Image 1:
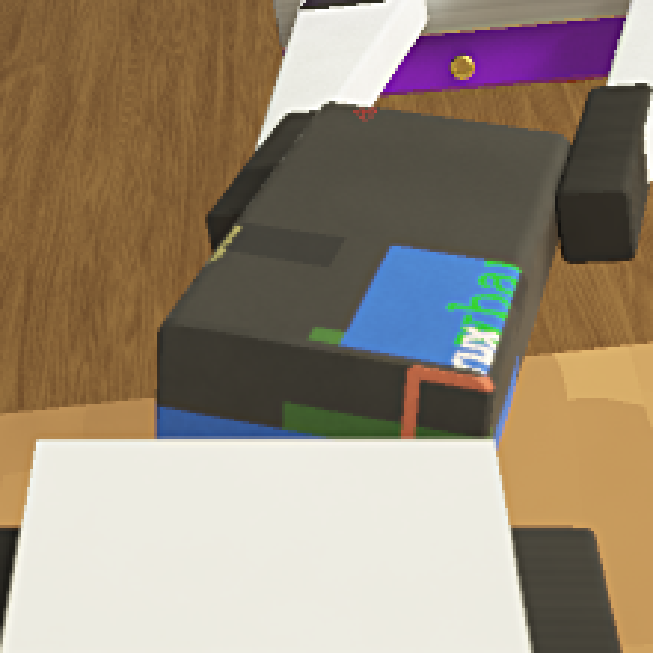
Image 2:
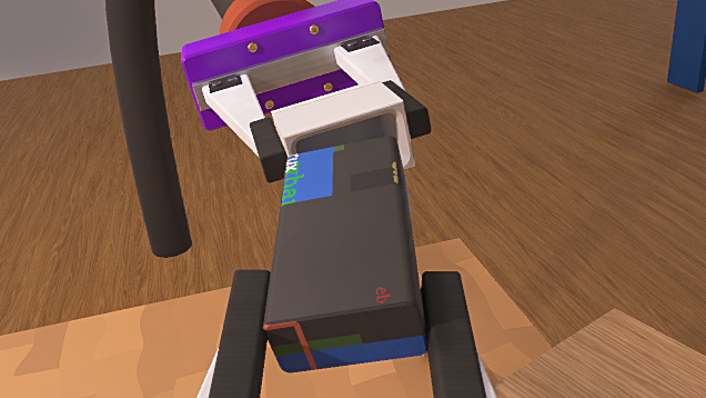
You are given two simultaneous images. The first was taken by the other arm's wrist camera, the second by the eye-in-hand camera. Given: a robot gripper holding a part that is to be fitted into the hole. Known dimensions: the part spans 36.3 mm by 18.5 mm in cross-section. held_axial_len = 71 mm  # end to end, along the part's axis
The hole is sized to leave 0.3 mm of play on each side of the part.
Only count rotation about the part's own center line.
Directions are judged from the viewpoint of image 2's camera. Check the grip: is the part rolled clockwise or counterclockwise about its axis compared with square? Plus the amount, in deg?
counterclockwise, 13°
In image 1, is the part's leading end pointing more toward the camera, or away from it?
toward
